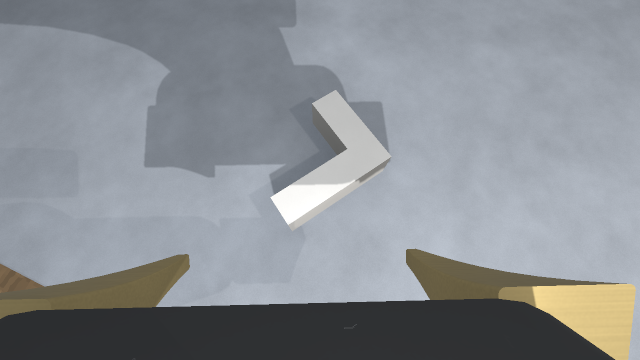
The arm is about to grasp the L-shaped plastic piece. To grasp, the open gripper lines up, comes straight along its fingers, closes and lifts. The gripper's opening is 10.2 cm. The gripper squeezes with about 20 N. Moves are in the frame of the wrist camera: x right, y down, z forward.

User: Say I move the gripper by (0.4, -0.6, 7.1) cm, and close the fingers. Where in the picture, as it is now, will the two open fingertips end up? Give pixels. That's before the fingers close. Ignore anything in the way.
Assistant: (242, 223) and (379, 220)

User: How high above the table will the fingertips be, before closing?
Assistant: 1.4 cm

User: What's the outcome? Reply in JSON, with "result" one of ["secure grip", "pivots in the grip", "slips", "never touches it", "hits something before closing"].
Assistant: {"result": "slips"}

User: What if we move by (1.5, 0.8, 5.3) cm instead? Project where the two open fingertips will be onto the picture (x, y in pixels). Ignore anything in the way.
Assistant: (251, 248) and (402, 244)

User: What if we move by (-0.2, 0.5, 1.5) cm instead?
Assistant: (198, 261) and (392, 256)
